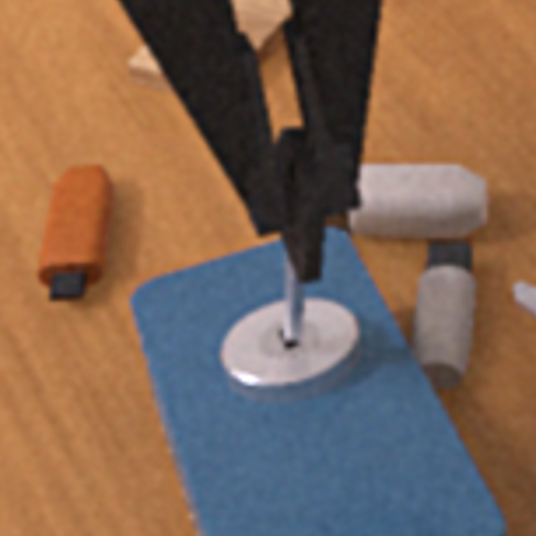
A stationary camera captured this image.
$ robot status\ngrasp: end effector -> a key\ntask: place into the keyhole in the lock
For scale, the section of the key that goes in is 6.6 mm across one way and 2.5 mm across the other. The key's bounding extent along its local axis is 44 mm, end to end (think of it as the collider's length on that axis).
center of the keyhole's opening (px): (289, 338)
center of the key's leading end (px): (291, 338)
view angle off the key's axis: 49 degrees
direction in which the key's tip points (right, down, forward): [-0.08, 0.88, 0.47]
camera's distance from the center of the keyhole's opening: 39.5 cm
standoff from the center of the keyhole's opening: 2.4 mm
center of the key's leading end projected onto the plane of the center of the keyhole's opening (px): (293, 348)
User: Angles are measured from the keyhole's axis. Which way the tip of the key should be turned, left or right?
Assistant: It should be turned to the right.
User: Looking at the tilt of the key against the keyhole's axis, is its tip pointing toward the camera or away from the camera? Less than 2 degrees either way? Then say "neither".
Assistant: away
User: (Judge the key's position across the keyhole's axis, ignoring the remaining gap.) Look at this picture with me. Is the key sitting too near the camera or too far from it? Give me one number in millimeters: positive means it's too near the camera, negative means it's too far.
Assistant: +3.5 mm
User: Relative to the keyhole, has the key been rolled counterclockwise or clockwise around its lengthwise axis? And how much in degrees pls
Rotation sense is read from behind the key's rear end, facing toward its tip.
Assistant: Can't tell exactly from this view: probably between 23 degrees clockwise and 19 degrees counterclockwise. I'd look again from closer, or from another side.
